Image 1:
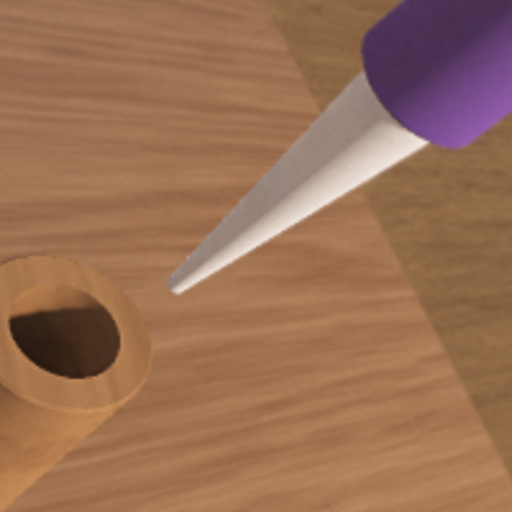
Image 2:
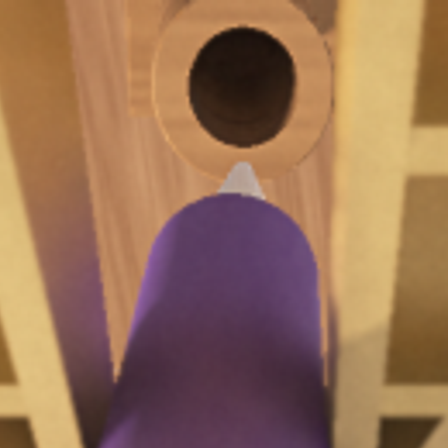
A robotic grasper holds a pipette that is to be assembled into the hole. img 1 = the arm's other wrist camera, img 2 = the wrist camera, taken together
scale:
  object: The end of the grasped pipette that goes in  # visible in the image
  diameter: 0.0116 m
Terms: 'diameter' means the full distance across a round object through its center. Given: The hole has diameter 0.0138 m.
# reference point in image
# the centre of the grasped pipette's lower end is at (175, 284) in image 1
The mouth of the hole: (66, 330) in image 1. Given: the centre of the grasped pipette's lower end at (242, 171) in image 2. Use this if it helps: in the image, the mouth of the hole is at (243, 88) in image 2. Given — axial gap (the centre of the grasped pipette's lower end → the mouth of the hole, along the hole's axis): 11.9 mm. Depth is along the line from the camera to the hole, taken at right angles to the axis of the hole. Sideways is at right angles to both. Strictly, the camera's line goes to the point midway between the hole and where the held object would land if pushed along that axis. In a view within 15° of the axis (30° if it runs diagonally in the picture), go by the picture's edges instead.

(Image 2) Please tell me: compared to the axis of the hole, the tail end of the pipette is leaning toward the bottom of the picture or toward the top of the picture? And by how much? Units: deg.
0 deg
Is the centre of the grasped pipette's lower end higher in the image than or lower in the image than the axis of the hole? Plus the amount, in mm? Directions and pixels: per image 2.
7.0 mm lower
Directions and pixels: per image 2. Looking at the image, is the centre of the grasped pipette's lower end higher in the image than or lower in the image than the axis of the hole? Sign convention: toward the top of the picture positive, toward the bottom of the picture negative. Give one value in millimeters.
-7.0
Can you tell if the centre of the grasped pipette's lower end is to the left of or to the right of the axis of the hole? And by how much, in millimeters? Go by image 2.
0.6 mm left
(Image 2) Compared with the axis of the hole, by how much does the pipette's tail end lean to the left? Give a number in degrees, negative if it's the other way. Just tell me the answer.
+3
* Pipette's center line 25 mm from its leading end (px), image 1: (303, 181)
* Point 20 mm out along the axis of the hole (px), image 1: (161, 241)
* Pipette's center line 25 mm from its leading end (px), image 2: (237, 226)
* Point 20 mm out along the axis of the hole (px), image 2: (249, 122)
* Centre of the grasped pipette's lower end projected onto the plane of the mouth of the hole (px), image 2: (239, 149)
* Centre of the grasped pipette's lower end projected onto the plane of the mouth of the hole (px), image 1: (120, 334)
